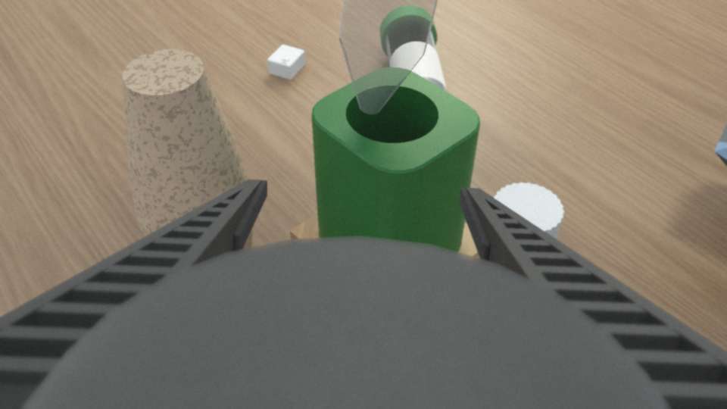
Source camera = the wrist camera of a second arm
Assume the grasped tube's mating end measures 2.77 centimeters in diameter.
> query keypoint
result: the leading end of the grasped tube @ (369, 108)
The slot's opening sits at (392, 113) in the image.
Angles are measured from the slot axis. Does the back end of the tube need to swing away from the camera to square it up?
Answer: No
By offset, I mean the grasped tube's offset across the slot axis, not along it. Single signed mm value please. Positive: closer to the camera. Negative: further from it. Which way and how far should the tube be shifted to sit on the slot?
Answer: -2
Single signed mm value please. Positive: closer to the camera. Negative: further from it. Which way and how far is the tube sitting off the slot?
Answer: 2
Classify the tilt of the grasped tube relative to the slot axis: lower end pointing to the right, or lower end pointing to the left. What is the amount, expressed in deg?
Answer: left, 8 deg
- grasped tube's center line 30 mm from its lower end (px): (385, 27)
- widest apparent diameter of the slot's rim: 93 px
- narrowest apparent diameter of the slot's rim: 57 px
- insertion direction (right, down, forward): [0.00, 0.70, 0.71]
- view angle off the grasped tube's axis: 57 deg
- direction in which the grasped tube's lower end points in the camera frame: [-0.15, 0.75, 0.65]
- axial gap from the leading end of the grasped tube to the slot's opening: 3 mm
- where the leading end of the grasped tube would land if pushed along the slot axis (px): (369, 115)
